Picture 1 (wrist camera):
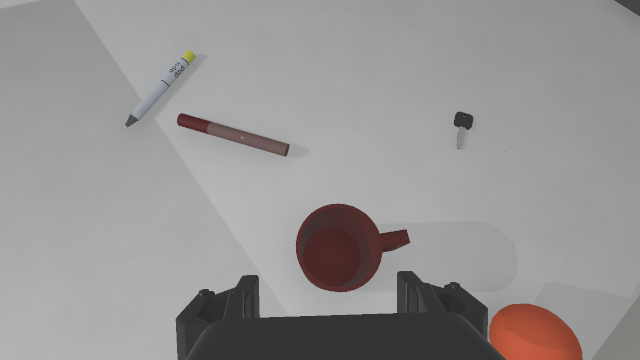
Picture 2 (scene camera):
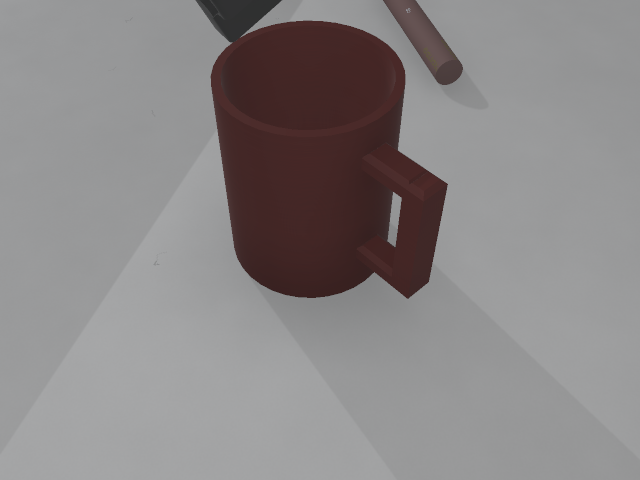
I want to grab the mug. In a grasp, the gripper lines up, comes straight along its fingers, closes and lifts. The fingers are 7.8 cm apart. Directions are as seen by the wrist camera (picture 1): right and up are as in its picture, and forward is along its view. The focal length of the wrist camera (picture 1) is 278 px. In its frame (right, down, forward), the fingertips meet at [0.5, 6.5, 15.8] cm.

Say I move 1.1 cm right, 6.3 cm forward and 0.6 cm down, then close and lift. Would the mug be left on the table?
No.
